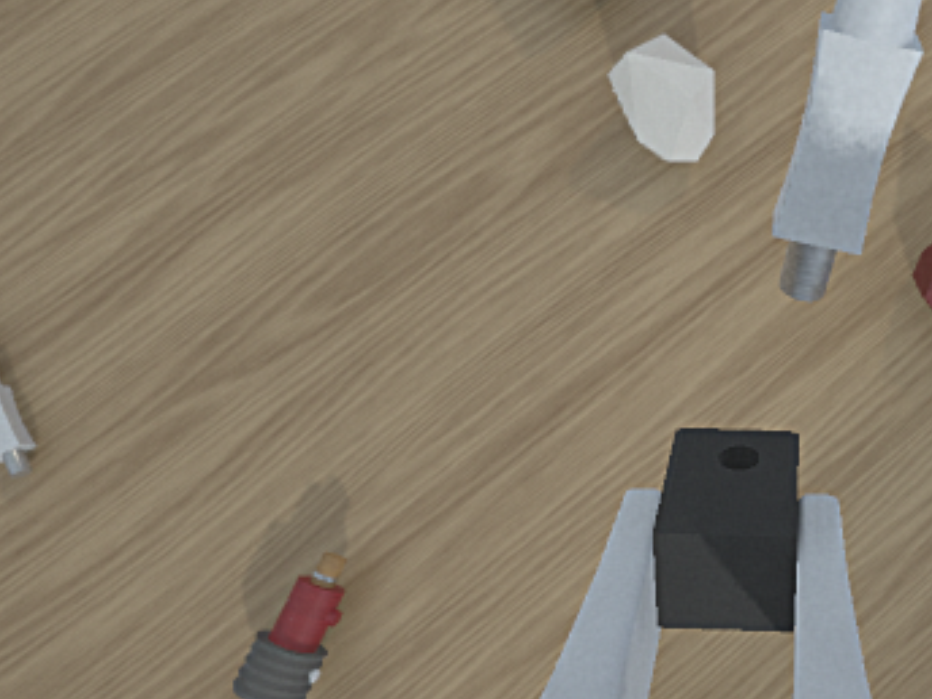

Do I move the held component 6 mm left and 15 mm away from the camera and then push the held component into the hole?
Not yet. Tilt the held component's rear end 11.1° left and 5.9° away from the camera, pivoting on its tip. Then make that move, and push it straight in.
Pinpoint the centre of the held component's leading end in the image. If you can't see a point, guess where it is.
(801,289)
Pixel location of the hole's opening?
(739,457)
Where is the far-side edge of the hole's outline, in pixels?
(740,445)
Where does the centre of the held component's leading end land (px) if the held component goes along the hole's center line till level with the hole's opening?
(792,536)
